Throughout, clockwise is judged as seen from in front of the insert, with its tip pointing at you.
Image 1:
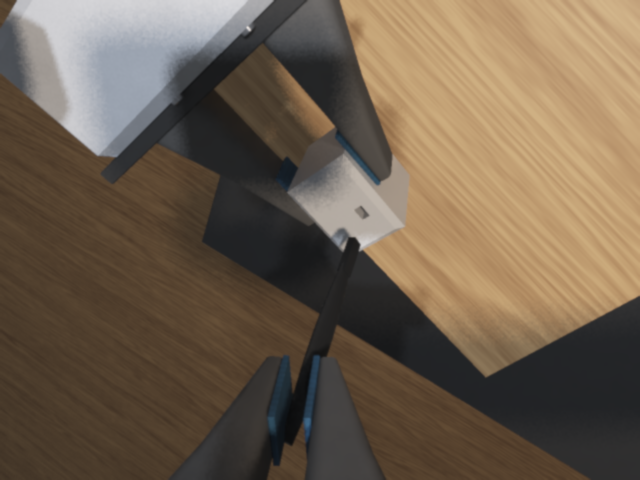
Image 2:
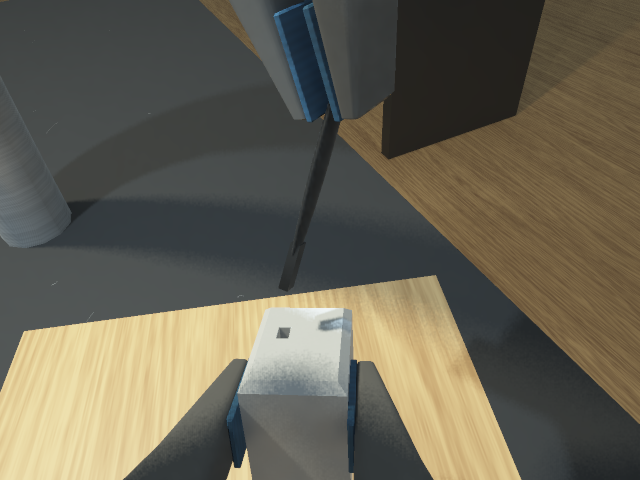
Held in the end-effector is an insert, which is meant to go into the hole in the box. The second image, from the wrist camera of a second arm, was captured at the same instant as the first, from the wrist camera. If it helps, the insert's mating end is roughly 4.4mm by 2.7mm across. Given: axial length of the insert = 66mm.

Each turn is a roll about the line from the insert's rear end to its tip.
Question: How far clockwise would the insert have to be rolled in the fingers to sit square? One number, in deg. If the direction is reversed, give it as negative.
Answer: -25

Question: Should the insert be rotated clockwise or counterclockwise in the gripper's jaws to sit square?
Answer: Counterclockwise
